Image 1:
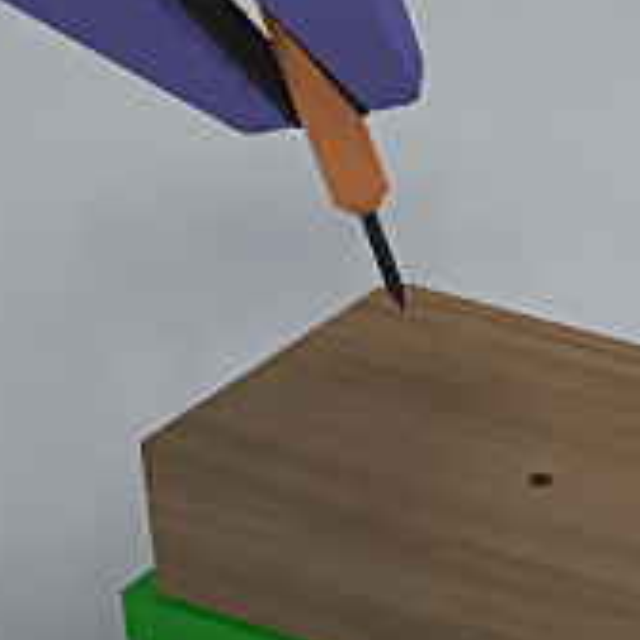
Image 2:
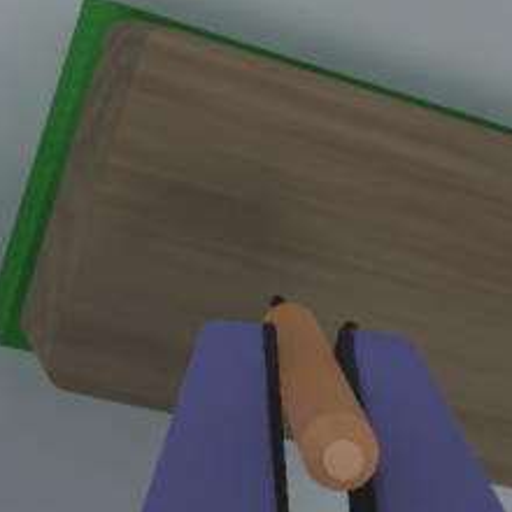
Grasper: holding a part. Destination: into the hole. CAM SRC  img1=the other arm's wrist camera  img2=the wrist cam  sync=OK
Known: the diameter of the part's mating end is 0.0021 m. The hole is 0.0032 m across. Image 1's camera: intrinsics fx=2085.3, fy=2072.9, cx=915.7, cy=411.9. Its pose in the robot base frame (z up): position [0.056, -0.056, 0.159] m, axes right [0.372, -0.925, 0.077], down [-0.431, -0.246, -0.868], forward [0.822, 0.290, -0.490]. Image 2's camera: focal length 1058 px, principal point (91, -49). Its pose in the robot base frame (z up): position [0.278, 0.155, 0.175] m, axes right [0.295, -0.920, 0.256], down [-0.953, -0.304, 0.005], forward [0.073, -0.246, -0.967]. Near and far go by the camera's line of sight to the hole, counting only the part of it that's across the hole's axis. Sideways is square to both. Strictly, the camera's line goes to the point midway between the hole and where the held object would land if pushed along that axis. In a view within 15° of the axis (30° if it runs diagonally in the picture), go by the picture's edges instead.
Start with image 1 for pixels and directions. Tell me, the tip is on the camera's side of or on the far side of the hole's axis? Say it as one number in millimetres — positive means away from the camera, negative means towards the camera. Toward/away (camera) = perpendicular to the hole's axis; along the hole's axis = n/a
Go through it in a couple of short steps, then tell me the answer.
Image 1: tip at (403, 310), hole at (540, 479)
Image 2: tip at (275, 296), hole at (350, 331)
Let g be the gap along the axis, d the offset away from image 1's camera, and s the offset to the right in image 1
s ≈ -15.8 mm
In image 1 it looks 21.3 mm out along the axis: 0.85 g + 0.52 d + 0.02 s = 21.3
In image 2 it looks -10.6 mm out along the axis: 0.56 g - 0.65 d + 0.51 s = -10.6
Solving: g = 15.1 mm, d = 16.9 mm
=> +16.9

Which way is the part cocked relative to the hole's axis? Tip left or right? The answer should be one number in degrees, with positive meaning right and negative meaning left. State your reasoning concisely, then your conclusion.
Tip at (403, 310)
30 mm back along its center line: (319, 82)
If it were straight, that would be at (392, 82)
The difference has a component of 75.6 px left
At about 8.81 px/mm, that's 75.6 / 8.81 = 8.6 mm
Its tail end leans asin(8.6 / 30) = 17° that way, so its tip points right
=> +17

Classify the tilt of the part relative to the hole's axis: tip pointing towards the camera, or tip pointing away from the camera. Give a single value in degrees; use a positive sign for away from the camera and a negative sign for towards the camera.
-8

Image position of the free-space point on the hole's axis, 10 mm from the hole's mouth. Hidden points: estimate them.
(540, 408)

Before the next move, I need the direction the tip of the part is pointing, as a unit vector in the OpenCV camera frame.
[0.23, 0.88, 0.41]

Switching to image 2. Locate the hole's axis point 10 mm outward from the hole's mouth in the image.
(383, 355)

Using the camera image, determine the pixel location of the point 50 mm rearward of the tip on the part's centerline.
(338, 449)

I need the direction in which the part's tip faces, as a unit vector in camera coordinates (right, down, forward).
[0.06, 0.05, 1.00]

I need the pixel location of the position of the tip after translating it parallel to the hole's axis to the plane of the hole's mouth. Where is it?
(233, 265)

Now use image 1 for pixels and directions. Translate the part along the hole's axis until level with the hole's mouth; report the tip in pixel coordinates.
(408, 415)
